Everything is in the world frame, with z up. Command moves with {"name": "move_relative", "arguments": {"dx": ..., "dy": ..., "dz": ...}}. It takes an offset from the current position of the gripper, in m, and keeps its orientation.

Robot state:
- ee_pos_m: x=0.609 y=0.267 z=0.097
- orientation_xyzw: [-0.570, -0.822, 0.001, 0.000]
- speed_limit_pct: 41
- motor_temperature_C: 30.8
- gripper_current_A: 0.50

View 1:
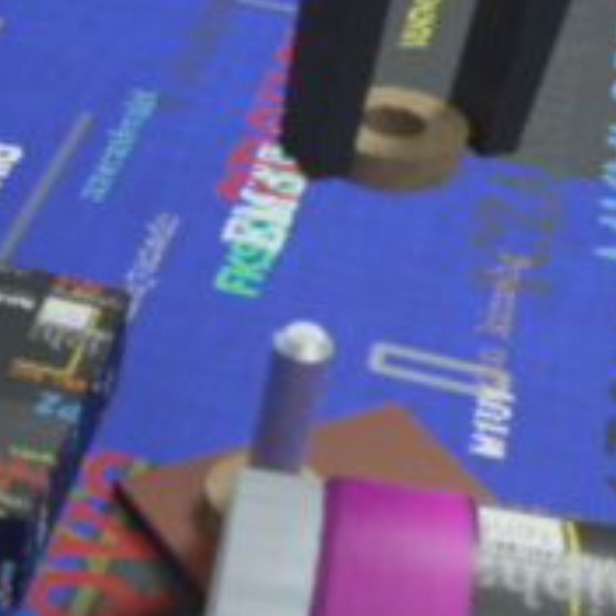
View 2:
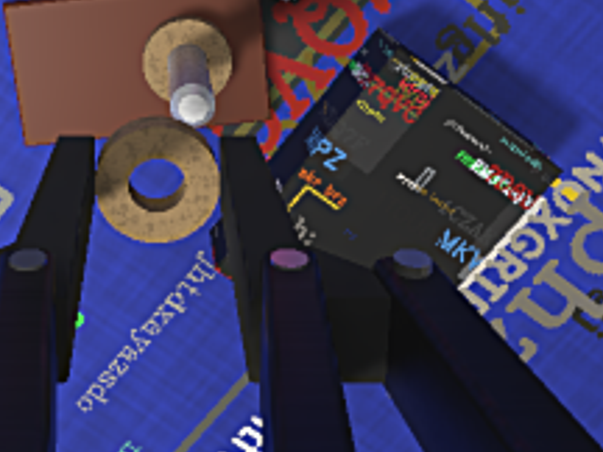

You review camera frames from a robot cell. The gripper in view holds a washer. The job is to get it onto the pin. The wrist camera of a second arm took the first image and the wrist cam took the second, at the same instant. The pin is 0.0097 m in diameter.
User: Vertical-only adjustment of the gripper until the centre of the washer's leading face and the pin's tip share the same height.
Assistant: {"name": "move_relative", "arguments": {"dx": 0.000, "dy": 0.000, "dz": -0.030}}
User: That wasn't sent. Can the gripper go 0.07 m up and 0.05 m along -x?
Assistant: {"name": "move_relative", "arguments": {"dx": -0.050, "dy": 0.000, "dz": 0.070}}
